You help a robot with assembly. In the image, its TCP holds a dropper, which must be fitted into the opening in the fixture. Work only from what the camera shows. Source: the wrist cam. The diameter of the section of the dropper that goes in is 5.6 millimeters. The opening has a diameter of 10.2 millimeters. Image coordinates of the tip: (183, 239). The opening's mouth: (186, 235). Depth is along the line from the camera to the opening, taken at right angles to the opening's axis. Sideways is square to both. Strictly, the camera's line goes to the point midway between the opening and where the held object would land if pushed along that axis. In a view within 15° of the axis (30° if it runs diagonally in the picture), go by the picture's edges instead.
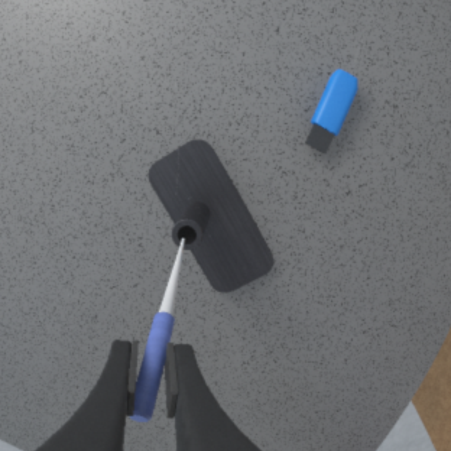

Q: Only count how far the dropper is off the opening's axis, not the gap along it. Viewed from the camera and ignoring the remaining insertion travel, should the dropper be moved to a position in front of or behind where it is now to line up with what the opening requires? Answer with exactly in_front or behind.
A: behind
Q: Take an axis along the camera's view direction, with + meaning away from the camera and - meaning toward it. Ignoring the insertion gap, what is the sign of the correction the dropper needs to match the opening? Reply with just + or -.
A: +
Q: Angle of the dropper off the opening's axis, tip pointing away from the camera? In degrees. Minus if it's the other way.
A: -21
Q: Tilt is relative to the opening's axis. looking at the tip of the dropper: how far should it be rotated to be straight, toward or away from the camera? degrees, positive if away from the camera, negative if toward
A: +21°
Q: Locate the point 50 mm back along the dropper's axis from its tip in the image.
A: (163, 321)
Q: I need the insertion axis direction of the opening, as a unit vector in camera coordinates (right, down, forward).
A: [0.23, -0.22, 0.95]
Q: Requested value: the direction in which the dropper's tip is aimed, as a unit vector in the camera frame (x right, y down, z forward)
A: [0.21, -0.58, 0.79]
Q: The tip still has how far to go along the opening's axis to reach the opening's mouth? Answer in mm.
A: Hard to tell from this far: roughly 4 to 23 mm. A closer look would help.
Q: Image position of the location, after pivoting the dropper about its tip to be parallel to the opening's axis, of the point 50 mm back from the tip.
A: (162, 279)
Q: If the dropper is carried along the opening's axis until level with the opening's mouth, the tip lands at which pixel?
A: (187, 232)
